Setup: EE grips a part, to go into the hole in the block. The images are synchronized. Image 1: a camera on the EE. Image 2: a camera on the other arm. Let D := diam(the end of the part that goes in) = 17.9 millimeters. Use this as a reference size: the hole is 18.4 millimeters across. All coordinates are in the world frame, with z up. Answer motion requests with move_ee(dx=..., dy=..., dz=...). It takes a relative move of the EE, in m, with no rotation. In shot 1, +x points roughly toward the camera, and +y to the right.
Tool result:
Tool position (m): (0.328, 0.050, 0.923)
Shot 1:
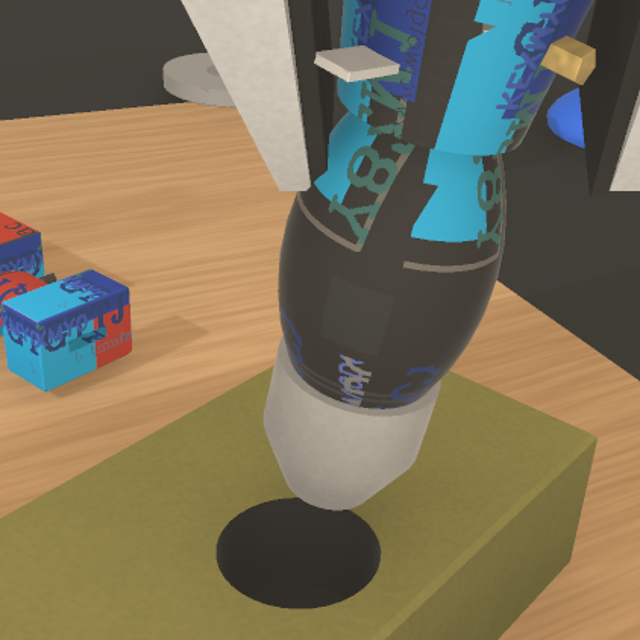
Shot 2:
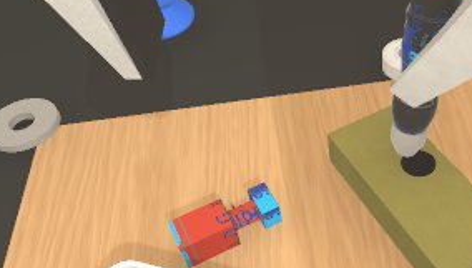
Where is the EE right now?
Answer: (0.328, 0.050, 0.923)
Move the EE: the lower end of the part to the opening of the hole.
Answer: move_ee(dx=0.008, dy=-0.002, dz=-0.004)
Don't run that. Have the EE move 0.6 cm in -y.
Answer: move_ee(dx=0.000, dy=-0.006, dz=0.000)
